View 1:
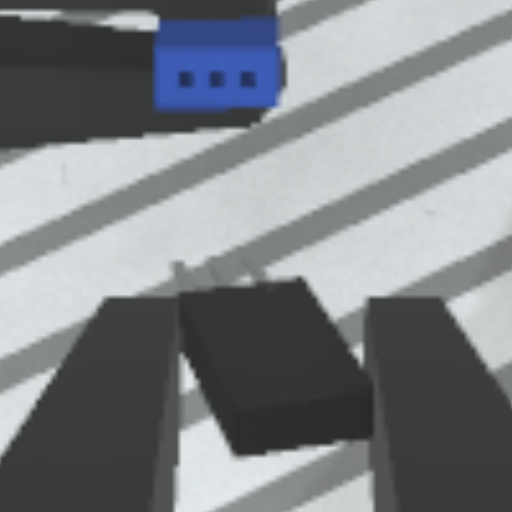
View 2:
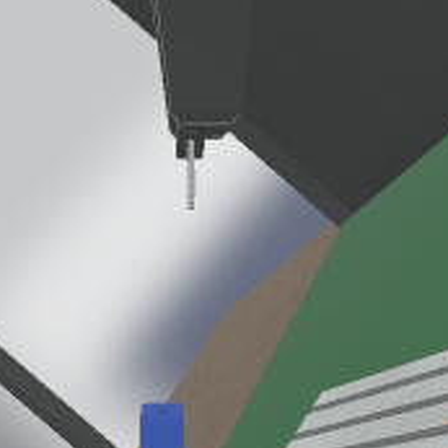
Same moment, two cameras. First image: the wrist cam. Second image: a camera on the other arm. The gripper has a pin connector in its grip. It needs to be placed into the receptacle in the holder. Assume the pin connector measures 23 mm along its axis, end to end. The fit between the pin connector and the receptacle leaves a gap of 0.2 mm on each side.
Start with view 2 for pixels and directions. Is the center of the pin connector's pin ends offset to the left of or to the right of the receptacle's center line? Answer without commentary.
right
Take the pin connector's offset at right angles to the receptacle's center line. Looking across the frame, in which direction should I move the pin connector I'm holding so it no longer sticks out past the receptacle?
To the left.
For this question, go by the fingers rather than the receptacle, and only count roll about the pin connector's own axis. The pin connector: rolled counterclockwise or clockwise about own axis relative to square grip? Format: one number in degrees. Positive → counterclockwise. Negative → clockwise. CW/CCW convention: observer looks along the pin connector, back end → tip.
0
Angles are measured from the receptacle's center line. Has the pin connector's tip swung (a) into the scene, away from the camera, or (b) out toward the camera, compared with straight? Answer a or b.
b
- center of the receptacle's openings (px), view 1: (216, 80)
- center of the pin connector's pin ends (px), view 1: (212, 261)
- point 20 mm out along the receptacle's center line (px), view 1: (209, 174)
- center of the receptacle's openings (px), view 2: (161, 409)
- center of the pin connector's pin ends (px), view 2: (191, 202)
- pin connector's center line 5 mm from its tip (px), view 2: (190, 164)
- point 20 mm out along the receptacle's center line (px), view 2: (159, 246)
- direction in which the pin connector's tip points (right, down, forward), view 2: [0.00, 0.95, -0.32]
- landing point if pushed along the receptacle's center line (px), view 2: (195, 408)
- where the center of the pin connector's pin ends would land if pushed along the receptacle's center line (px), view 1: (220, 127)
